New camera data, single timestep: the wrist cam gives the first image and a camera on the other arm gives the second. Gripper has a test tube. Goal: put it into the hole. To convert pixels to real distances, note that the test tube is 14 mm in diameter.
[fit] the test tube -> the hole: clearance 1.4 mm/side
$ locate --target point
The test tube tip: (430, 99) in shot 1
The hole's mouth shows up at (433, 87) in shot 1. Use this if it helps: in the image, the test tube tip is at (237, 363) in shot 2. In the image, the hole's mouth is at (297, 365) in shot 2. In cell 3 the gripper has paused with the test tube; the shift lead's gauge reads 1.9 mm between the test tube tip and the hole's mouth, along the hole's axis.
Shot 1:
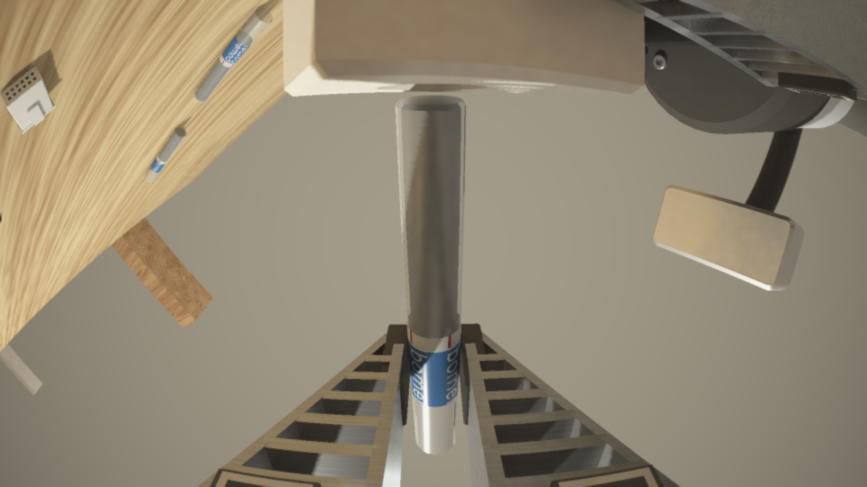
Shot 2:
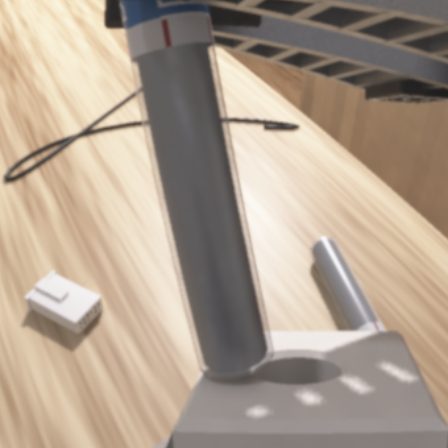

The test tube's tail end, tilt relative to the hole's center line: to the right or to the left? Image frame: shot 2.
Left

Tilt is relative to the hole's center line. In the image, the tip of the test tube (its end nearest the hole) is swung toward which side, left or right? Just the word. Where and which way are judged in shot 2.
right

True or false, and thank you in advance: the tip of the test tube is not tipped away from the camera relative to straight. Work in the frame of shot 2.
False

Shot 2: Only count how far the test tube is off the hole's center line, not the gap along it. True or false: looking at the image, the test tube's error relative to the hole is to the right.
False

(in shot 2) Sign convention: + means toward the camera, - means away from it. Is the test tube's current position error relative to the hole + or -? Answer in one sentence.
The error is +.

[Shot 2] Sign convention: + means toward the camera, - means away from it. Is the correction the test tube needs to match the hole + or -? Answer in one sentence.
The correction is -.

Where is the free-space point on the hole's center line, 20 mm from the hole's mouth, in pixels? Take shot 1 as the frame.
(434, 201)

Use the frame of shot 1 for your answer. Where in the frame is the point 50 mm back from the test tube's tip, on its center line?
(433, 303)

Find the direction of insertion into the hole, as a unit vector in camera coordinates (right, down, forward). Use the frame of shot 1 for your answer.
[-0.01, -0.95, -0.33]

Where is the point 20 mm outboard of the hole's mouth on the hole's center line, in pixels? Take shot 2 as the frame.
(296, 260)

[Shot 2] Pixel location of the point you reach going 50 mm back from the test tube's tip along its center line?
(178, 84)

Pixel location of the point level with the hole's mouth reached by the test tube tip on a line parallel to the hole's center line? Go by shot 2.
(238, 373)

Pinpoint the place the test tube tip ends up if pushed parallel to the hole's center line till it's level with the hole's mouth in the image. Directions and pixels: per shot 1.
(430, 90)

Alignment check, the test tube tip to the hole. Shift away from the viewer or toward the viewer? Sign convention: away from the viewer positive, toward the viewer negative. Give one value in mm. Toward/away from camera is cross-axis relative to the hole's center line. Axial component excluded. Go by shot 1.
-12

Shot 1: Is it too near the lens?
No
